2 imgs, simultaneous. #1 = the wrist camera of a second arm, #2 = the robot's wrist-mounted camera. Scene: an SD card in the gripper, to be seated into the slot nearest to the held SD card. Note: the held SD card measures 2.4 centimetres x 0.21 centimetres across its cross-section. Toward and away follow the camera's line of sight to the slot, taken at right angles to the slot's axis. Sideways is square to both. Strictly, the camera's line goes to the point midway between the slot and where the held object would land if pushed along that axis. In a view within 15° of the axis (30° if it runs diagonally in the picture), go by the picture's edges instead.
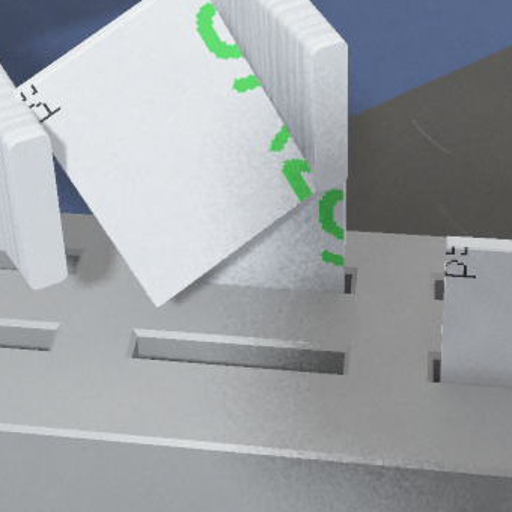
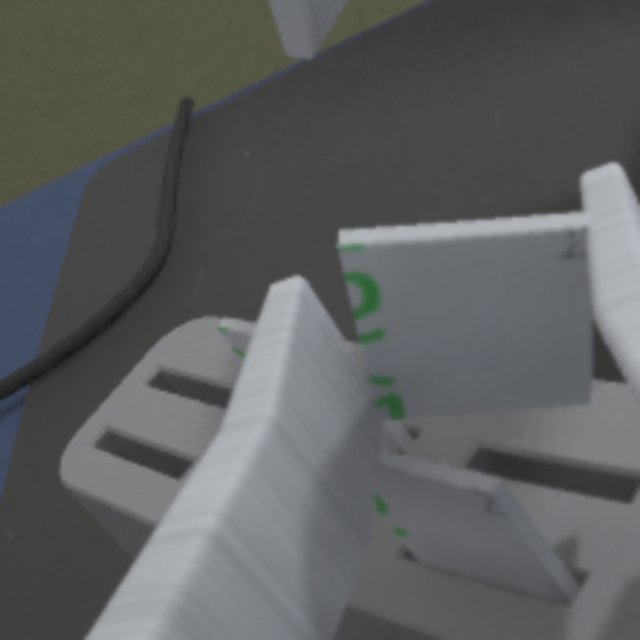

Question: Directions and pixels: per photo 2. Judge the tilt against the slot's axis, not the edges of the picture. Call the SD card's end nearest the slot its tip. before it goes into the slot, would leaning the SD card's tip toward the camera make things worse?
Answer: no
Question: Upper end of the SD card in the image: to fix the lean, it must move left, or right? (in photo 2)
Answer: left
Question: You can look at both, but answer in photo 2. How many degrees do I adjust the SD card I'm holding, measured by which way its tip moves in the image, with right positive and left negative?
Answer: 14°
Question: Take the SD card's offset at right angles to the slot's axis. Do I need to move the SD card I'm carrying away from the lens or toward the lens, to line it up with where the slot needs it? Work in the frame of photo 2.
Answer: I need to move it away from the lens.
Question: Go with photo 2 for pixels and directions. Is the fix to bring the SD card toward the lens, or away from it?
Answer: Away from the lens, 1 mm.
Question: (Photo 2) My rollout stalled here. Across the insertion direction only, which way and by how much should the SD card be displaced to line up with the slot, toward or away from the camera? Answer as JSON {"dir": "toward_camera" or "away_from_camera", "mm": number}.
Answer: {"dir": "away_from_camera", "mm": 1}
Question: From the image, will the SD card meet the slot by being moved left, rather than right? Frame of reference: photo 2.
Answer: No
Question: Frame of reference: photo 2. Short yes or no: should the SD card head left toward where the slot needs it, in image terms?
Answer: No
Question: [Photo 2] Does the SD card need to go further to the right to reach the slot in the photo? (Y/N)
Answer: Y
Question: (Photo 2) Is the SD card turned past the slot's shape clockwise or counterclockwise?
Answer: counterclockwise
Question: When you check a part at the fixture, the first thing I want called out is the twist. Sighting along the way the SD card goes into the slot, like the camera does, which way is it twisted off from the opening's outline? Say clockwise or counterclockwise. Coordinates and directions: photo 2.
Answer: counterclockwise
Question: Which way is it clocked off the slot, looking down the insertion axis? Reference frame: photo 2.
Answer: Counterclockwise
